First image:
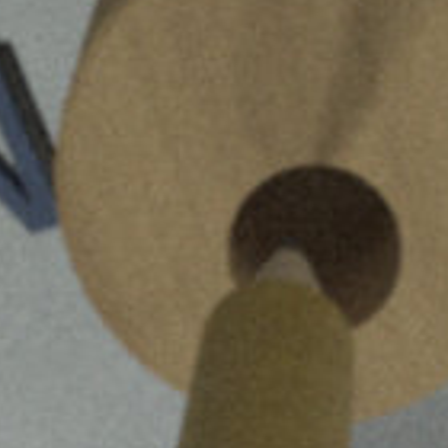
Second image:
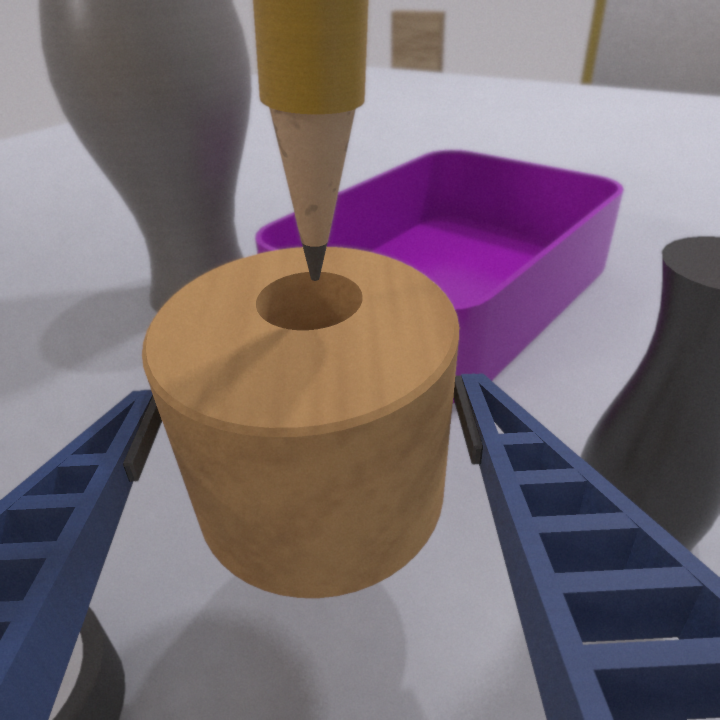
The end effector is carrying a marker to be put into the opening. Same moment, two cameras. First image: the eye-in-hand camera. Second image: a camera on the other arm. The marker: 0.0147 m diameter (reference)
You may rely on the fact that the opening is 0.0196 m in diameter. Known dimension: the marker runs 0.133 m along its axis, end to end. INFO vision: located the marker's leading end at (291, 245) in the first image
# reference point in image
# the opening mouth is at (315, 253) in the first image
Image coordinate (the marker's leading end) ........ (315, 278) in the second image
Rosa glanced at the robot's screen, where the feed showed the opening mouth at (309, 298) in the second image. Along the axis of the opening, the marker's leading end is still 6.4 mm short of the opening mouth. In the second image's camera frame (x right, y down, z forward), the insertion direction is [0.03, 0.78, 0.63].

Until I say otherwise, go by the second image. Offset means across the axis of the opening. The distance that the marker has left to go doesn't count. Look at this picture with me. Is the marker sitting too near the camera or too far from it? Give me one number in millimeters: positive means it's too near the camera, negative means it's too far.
+3.8 mm
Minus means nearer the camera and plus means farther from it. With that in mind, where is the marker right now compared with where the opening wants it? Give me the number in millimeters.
-3.8 mm
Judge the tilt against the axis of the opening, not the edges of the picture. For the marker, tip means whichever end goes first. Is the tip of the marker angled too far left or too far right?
Too far left
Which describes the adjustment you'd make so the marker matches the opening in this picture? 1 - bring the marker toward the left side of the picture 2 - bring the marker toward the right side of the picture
1
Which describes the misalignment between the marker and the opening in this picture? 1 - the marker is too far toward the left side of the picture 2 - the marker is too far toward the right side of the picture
2
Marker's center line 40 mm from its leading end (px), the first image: (270, 403)
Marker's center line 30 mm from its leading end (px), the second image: (312, 90)
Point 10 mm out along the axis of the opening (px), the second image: (304, 249)
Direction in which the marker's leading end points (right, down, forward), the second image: [-0.04, 0.78, 0.63]
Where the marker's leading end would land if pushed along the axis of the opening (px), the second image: (318, 309)
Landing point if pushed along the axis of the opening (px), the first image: (290, 226)
